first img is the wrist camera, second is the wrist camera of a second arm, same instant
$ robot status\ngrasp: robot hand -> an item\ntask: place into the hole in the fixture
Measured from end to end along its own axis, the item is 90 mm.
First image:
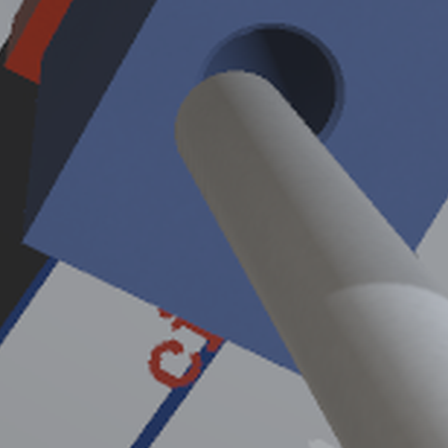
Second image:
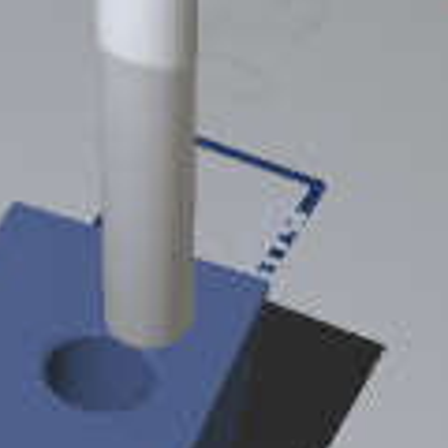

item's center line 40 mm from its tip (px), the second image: (146, 57)
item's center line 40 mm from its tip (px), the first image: (377, 339)
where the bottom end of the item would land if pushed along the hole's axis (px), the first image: (220, 91)
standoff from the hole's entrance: 8.7 mm
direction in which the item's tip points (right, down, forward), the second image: [0.11, 0.67, 0.74]

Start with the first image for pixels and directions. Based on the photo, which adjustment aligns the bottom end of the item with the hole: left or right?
right

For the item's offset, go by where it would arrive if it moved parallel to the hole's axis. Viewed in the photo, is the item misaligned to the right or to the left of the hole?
Left
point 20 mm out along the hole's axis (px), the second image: (120, 247)

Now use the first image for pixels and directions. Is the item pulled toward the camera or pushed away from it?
pulled

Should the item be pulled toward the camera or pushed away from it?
pushed
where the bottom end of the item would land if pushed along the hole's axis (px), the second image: (139, 371)
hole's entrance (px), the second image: (100, 369)
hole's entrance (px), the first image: (269, 95)
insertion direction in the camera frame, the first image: [-0.04, -0.20, 0.98]
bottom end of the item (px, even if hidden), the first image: (229, 123)
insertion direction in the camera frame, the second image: [-0.02, 0.69, 0.72]
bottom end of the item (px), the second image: (149, 320)

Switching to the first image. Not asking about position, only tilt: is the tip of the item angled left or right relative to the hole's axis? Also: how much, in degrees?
left, 7.8°

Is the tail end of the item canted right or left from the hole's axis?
right

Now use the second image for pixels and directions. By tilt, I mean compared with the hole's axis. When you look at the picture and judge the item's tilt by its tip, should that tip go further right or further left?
The tip should go further left.

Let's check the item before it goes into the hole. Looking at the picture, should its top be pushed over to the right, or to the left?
Right

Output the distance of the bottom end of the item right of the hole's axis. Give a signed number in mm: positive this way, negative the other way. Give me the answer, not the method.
4.7

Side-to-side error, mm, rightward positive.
4.7 mm
